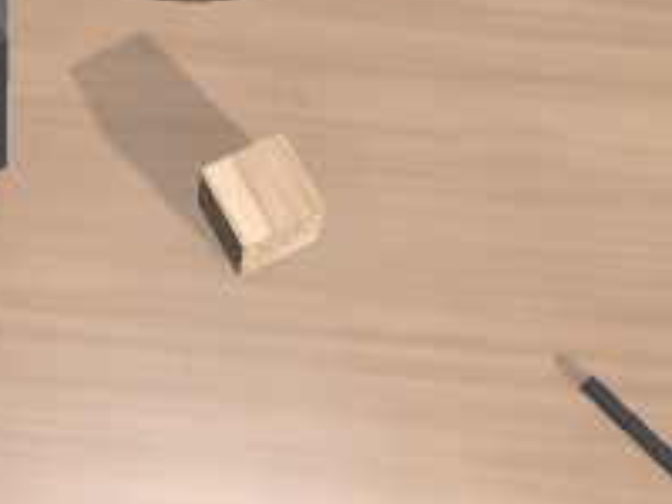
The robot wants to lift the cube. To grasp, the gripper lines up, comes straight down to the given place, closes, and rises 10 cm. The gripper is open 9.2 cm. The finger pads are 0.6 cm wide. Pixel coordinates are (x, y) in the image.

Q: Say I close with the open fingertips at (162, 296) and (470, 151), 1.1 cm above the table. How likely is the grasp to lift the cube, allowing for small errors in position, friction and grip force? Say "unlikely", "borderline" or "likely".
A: borderline
